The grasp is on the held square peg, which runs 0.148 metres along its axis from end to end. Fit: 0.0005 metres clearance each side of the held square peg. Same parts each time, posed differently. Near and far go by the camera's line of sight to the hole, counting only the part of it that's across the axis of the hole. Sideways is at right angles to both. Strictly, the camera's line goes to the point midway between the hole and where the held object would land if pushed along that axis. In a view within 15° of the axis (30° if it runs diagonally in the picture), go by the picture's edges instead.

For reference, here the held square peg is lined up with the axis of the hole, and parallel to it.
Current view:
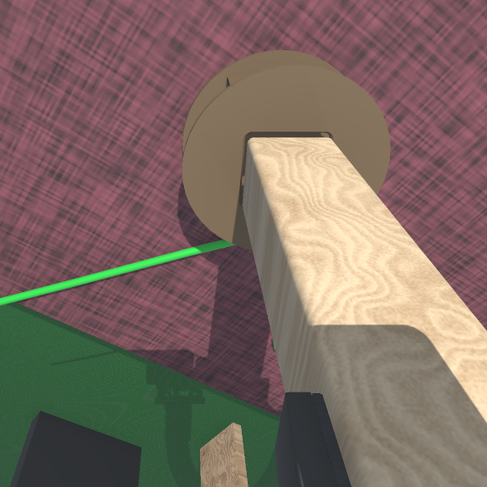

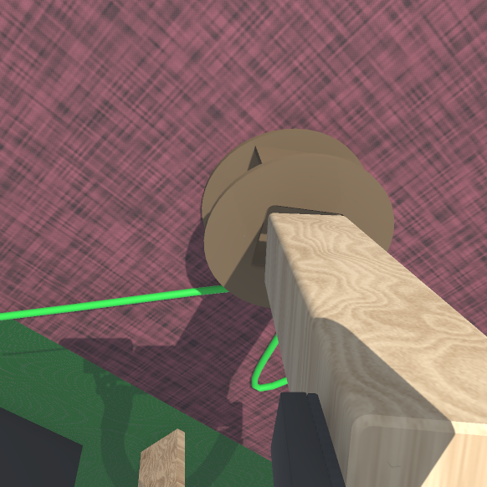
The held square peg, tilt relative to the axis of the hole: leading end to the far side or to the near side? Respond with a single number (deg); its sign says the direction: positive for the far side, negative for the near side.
20
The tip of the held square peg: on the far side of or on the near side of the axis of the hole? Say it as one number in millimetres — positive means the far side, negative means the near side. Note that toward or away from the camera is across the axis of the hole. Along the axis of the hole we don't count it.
-0.4
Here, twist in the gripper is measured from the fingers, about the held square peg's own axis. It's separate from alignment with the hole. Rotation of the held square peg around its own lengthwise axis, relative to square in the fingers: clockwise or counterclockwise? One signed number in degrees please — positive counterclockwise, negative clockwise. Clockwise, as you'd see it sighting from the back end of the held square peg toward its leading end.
-1
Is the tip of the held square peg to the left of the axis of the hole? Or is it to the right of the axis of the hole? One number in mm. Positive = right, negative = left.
2.2
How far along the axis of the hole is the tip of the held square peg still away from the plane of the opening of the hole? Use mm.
9.1 mm

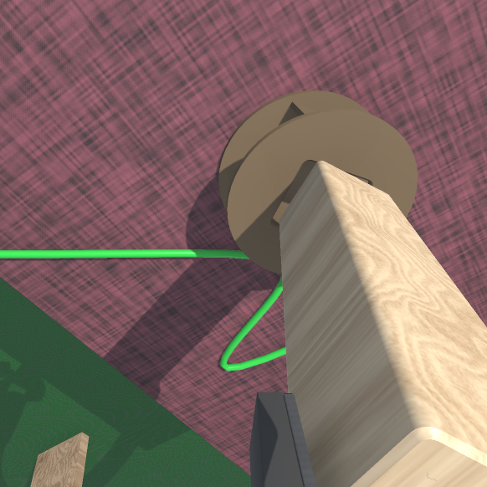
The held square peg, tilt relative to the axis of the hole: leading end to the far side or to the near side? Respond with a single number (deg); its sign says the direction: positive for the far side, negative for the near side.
15
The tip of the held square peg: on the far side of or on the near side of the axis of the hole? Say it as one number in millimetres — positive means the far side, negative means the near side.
-2.4
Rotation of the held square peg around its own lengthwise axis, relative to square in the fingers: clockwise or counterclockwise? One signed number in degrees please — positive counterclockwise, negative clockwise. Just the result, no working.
-25
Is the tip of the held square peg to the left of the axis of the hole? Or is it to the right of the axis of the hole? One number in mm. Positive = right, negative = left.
3.2
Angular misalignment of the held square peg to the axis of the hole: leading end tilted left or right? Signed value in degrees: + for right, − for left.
7
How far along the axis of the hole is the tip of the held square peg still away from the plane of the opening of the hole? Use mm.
11.8 mm

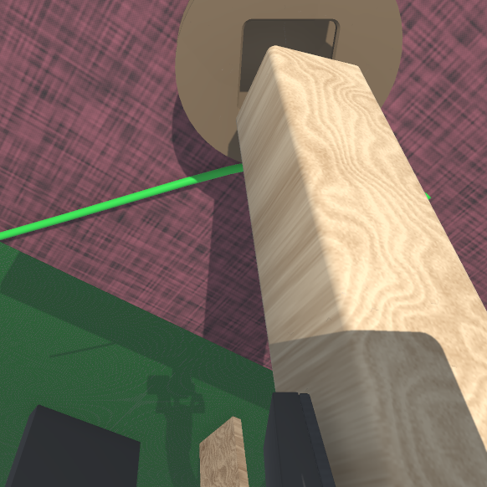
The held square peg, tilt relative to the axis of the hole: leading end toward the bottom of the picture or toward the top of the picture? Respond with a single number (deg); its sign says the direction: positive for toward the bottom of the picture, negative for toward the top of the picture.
-20
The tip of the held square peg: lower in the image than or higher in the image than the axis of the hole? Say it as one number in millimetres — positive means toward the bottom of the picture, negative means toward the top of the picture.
6.9
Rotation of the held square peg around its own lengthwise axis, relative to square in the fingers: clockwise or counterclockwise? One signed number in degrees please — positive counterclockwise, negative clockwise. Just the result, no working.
-15
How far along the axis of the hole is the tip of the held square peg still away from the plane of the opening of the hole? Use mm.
17.3 mm

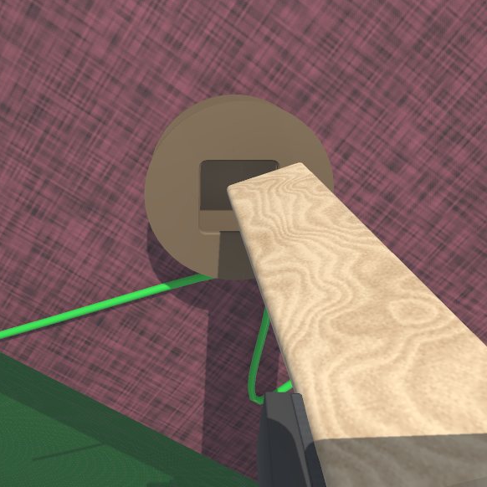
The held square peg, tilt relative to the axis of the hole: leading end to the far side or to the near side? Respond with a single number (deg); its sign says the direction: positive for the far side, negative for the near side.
-3
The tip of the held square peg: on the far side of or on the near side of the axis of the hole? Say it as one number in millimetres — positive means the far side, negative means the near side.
8.0
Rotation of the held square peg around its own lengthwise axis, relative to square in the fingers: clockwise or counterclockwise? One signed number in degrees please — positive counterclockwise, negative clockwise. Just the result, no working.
19
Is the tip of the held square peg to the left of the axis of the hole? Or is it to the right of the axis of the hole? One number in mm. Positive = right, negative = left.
14.6
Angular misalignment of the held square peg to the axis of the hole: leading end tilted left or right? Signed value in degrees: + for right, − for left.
0
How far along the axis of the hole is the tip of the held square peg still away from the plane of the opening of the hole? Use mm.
12.9 mm

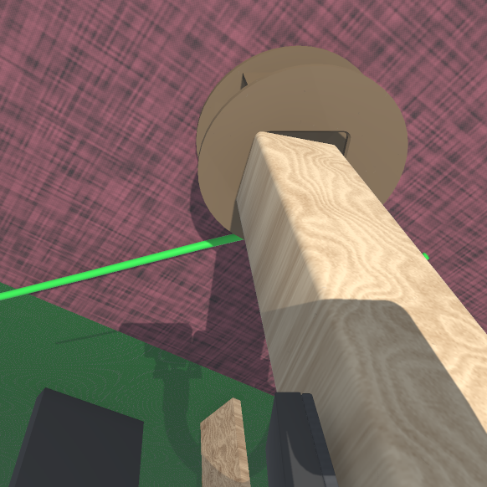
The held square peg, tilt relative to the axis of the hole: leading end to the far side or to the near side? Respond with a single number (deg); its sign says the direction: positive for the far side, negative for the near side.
3
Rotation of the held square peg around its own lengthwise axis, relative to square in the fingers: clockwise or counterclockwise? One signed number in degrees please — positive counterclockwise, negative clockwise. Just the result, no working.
-11
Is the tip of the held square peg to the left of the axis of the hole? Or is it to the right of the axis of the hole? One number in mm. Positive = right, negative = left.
-7.6
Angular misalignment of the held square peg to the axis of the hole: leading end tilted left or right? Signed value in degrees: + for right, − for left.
-1
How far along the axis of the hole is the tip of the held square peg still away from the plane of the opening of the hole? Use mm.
2.3 mm

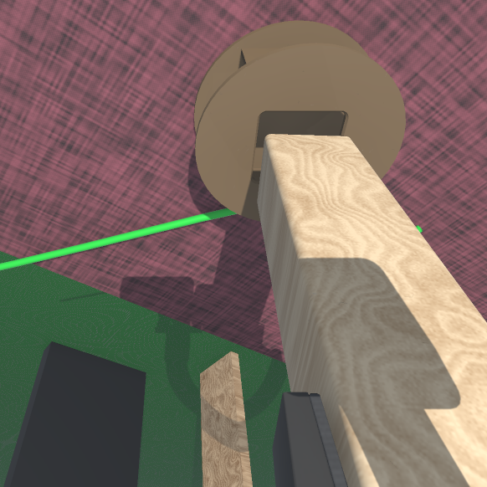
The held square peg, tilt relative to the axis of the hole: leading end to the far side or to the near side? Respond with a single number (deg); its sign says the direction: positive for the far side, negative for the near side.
9
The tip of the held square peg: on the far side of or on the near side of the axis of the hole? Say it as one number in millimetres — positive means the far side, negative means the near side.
6.8
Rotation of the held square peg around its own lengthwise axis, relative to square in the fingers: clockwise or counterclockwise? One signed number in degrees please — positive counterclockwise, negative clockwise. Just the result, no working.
-1
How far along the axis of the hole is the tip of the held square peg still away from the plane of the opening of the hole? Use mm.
9.6 mm

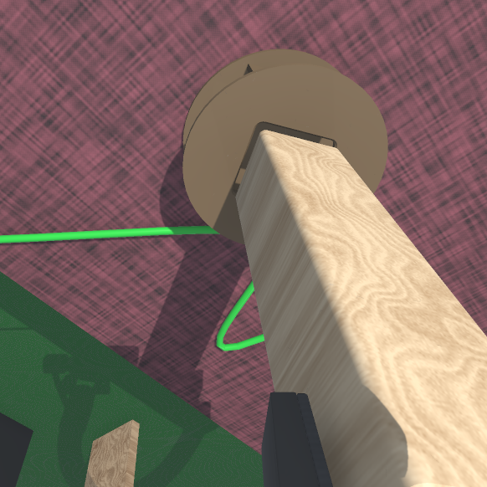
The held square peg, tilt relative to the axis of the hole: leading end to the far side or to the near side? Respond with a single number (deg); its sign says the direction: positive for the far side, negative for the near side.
0
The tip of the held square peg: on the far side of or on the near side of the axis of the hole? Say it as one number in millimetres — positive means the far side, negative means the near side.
0.1
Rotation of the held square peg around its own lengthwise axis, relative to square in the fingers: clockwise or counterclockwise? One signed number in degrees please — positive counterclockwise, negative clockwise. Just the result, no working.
-15
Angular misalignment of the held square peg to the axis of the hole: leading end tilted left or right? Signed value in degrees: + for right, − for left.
0
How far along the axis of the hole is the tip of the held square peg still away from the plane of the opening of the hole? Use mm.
5.8 mm
